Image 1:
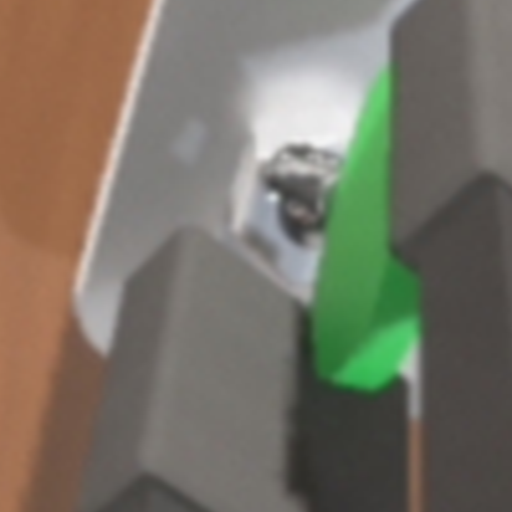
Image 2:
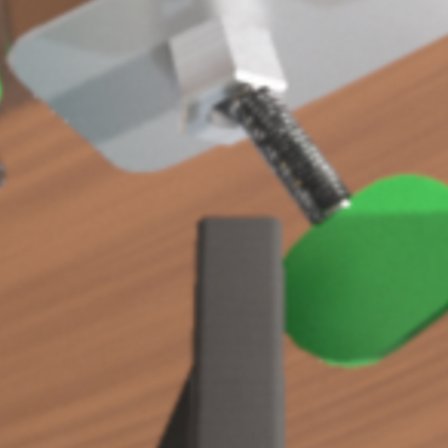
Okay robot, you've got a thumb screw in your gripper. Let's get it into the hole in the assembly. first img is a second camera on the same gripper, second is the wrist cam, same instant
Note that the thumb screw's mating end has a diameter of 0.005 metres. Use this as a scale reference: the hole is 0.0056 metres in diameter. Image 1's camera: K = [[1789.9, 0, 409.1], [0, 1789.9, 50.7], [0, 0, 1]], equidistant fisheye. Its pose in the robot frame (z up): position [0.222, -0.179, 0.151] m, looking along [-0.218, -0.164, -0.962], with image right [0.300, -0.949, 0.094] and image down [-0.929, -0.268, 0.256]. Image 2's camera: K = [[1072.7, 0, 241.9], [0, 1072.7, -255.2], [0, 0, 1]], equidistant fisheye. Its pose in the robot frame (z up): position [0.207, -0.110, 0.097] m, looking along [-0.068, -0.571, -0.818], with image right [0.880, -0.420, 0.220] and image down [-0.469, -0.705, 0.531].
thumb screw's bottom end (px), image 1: [297, 175]
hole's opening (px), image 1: [314, 213]
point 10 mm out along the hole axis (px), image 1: [321, 264]
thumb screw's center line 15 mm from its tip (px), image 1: [350, 202]
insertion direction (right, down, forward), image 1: [-0.09, -0.26, 0.96]
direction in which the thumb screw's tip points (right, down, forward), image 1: [-0.28, -0.05, 0.96]
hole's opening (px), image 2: [233, 112]
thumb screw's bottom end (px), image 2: [251, 99]
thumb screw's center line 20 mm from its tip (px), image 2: [359, 246]
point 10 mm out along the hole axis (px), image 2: [255, 190]
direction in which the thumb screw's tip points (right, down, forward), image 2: [-0.48, -0.48, 0.73]
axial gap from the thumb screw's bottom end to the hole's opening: 1 mm
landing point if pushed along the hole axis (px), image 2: [248, 91]
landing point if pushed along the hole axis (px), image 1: [296, 170]
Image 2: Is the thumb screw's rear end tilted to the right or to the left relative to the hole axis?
right
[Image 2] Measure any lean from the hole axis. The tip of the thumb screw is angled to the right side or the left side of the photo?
It is angled to the left side.
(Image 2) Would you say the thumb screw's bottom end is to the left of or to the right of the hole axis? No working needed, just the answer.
right
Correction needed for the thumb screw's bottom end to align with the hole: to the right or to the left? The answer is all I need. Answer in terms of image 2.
left
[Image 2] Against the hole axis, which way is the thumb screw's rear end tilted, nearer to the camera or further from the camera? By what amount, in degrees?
3 degrees further
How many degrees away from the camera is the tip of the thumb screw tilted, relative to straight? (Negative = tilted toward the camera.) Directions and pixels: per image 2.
-3°
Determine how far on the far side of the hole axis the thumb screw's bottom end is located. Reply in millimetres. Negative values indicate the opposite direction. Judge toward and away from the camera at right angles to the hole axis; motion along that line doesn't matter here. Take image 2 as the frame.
-3
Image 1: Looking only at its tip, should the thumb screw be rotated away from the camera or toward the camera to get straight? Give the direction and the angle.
Toward the camera, 11°
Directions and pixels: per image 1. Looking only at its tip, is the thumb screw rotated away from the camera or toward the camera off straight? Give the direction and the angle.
Away from the camera, 11°
